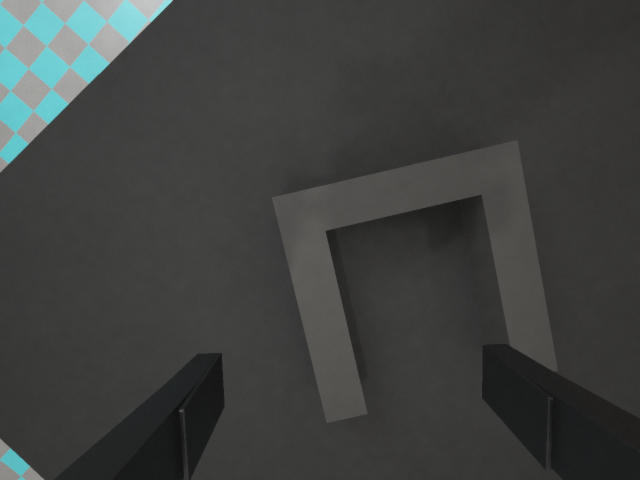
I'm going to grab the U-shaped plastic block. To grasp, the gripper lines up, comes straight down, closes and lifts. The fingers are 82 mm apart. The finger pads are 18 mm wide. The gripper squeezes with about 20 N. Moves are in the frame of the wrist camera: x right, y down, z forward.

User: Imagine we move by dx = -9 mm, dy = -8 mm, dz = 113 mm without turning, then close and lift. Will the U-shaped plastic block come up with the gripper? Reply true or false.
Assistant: true

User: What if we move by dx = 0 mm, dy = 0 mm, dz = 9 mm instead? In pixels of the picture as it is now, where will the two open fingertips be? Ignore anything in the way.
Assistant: (231, 368) and (468, 360)

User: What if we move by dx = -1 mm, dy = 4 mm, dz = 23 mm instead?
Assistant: (236, 365) and (449, 359)
